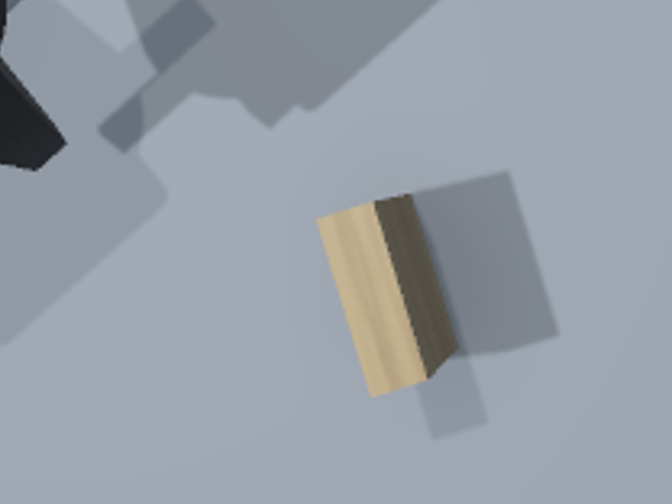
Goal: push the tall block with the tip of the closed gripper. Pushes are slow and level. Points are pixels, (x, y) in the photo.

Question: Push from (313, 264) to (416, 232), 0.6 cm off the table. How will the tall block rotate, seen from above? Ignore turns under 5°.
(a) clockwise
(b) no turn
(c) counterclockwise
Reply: a
